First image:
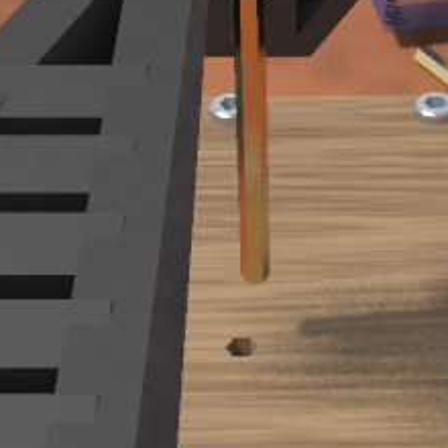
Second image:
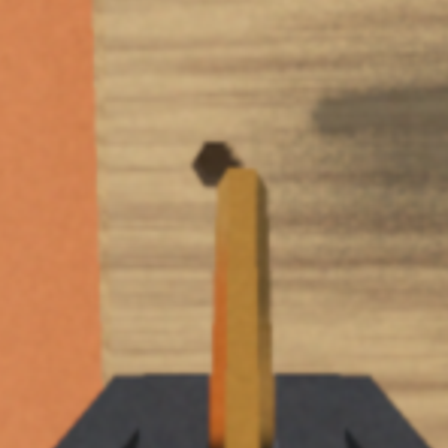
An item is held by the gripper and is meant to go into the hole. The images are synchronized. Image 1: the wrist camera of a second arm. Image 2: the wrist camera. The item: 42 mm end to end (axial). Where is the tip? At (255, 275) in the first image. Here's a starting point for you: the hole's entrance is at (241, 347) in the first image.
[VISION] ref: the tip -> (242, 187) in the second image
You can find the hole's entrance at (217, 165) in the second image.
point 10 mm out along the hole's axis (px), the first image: (239, 278)
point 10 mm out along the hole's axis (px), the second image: (215, 199)
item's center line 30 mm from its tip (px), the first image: (250, 76)
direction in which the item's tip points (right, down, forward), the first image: [-0.02, 0.78, 0.62]
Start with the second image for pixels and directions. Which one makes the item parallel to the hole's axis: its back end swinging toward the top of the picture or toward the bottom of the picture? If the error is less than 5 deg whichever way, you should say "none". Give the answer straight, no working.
up
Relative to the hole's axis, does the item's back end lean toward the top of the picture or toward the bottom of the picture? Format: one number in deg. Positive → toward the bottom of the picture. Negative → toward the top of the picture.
9
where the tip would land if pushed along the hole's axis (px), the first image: (257, 342)
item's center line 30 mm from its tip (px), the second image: (242, 409)
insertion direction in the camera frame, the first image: [-0.01, 0.87, 0.49]
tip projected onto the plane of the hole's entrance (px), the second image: (243, 154)
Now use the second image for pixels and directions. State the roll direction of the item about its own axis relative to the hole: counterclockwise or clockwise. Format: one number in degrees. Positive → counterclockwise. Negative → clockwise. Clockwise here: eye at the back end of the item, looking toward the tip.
0
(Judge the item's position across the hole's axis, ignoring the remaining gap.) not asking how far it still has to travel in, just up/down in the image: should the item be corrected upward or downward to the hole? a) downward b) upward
a
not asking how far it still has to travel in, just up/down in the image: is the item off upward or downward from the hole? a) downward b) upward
b
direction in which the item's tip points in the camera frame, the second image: [0.00, -0.50, 0.86]
